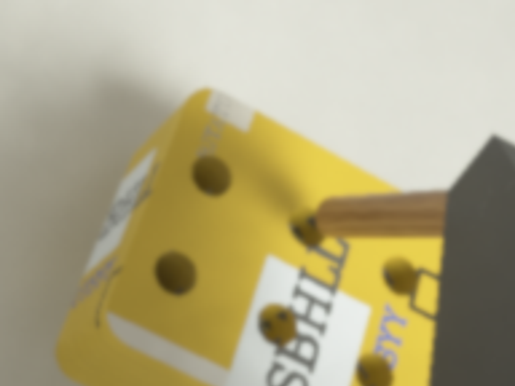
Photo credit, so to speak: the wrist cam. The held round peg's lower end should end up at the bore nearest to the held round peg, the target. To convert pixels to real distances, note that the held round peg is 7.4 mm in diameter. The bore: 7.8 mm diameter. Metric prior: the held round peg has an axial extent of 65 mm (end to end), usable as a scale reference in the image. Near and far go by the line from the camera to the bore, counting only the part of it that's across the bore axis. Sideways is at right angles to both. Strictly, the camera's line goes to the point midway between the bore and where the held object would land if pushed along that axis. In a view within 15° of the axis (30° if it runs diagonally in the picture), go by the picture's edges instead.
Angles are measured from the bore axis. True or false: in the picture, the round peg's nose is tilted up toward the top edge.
True
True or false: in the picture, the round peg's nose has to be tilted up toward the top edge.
False
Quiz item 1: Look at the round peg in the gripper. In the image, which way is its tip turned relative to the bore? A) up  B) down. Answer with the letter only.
A
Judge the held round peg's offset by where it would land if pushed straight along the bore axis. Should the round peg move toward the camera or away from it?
away
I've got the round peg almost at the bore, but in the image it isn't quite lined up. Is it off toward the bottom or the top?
bottom
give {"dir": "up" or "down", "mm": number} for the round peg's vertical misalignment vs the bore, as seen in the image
{"dir": "down", "mm": 1.0}
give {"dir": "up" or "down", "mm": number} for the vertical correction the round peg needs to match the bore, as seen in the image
{"dir": "up", "mm": 1.0}
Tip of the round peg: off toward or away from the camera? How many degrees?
Away, 11°
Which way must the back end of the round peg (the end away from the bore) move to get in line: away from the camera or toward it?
Away from the camera
